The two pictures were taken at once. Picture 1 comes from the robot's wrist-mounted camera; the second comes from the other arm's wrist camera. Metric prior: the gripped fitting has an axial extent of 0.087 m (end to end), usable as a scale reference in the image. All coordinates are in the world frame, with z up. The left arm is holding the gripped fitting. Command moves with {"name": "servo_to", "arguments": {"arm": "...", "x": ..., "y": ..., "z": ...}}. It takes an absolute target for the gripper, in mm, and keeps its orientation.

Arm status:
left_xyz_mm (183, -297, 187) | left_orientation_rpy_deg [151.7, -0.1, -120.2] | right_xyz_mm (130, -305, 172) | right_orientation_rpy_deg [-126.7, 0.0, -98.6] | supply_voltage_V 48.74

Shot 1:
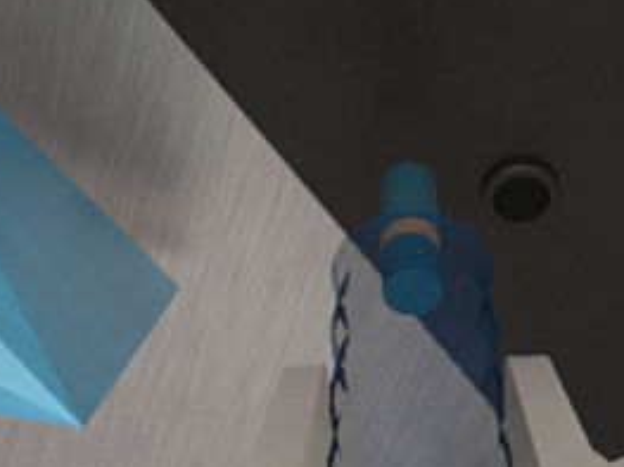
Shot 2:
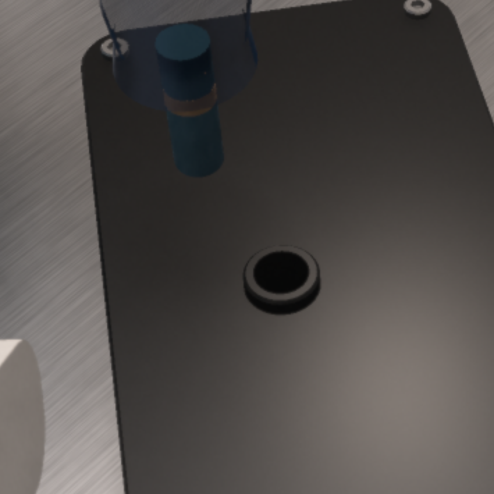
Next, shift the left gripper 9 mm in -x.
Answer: {"name": "servo_to", "arguments": {"arm": "left", "x": 174, "y": -297, "z": 187}}

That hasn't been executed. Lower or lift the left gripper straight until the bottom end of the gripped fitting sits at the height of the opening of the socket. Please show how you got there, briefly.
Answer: Now at (183, -297, 187)
Move by (0, 0, -7)
x: 183 + 0 = 183
y: -297 + 0 = -297
z: 187 - 7 = 180
Answer: {"name": "servo_to", "arguments": {"arm": "left", "x": 183, "y": -297, "z": 180}}
